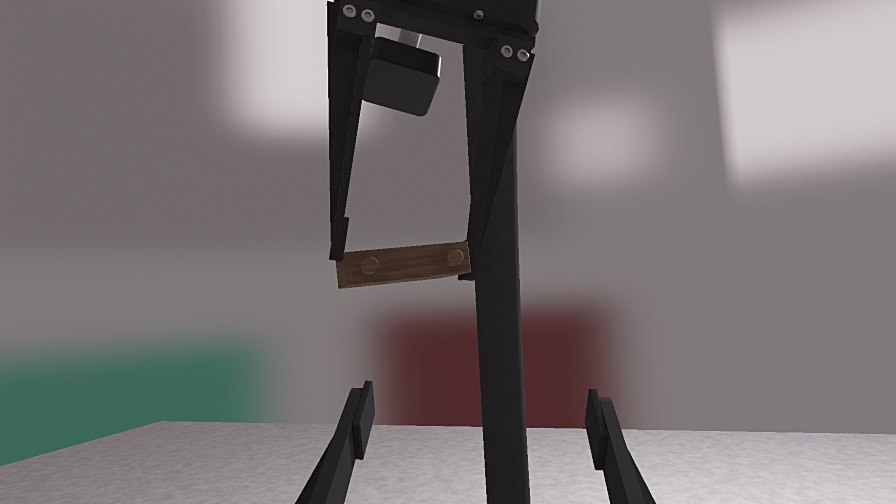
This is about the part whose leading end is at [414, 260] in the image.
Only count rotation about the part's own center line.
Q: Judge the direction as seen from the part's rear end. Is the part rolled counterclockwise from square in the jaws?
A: No
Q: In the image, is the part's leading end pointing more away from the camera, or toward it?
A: Toward
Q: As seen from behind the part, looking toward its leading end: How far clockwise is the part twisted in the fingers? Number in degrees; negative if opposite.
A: 14
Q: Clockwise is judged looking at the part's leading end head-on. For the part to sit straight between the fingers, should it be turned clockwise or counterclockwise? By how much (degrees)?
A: Clockwise, 14°
